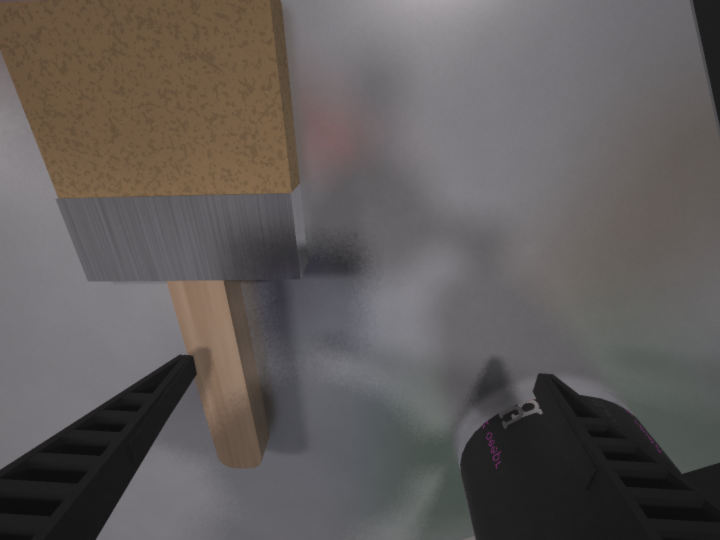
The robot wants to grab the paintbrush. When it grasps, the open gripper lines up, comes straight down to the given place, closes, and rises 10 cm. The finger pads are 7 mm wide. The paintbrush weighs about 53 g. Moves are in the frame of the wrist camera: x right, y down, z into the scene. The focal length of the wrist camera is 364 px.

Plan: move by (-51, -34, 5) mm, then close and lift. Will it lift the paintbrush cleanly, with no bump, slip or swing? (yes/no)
yes

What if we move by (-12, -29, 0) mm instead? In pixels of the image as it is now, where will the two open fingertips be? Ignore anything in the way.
(155, 266) and (494, 282)

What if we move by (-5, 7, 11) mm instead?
(194, 377) and (501, 393)
